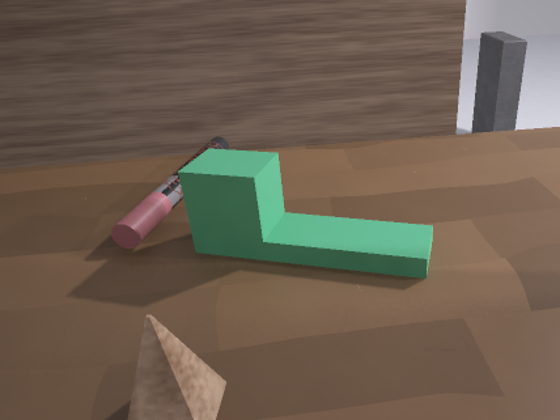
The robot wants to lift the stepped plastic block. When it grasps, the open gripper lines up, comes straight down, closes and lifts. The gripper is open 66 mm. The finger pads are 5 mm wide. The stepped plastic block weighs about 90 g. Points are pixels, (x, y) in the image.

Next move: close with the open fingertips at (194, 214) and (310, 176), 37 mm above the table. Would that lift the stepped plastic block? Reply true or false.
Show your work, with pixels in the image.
Way in: clear.
The fingers overlap it by 12 mm from their tips.
They meet a corner or a slope.
That's too steep for friction to hold.
Answer: false
